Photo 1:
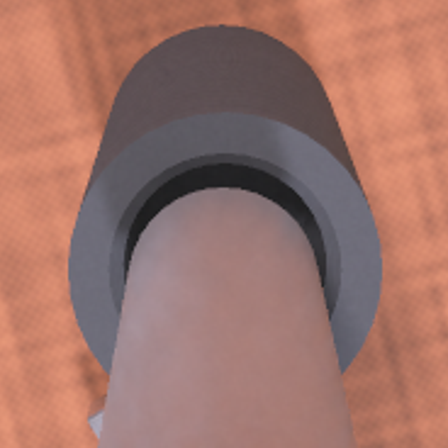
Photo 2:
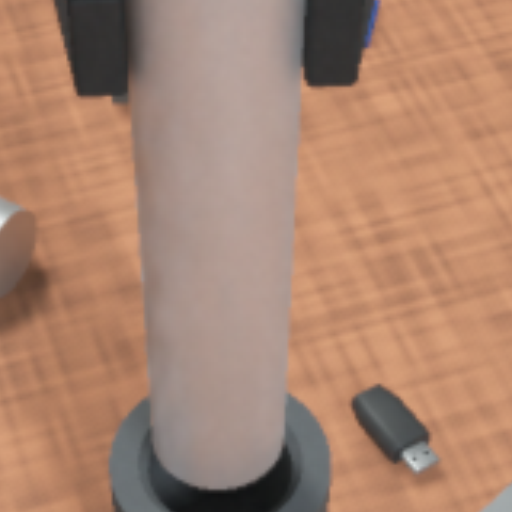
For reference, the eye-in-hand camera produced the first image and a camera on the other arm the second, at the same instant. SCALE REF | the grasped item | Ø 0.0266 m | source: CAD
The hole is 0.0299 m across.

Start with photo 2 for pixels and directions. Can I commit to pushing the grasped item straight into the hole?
Yes. It's lined up and straight, so guide it straight in.
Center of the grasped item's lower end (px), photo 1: (223, 283)
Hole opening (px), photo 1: (225, 269)
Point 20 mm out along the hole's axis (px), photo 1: (226, 325)
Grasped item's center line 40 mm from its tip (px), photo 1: (226, 418)
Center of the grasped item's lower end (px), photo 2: (217, 434)
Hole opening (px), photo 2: (220, 461)
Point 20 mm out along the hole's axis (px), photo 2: (219, 403)
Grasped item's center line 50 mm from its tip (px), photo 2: (216, 269)
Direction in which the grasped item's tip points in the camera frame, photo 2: [0.03, 0.58, 0.81]
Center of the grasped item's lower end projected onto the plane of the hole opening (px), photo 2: (218, 457)
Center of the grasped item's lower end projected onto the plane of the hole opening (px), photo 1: (222, 262)
